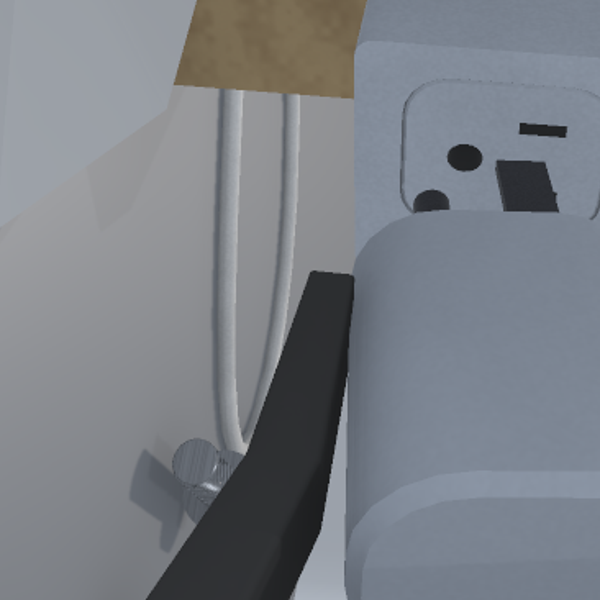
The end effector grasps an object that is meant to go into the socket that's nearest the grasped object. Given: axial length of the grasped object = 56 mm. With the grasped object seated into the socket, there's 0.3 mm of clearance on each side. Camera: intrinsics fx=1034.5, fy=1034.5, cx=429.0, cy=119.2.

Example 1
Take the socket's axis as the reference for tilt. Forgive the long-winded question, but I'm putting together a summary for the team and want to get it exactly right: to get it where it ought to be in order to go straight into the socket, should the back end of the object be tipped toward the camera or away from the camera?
Away
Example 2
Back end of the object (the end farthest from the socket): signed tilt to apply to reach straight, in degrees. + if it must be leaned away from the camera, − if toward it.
7°
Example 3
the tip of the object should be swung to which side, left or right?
right
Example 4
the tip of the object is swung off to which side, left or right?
left
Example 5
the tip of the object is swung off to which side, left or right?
left
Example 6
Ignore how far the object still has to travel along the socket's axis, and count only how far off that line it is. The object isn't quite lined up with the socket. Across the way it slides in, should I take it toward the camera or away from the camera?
away
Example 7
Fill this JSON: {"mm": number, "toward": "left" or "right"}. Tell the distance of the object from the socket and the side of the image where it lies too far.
{"mm": 3.7, "toward": "left"}
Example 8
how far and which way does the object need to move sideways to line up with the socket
3.7 mm right
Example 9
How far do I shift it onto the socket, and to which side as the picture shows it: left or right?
3.7 mm to the right
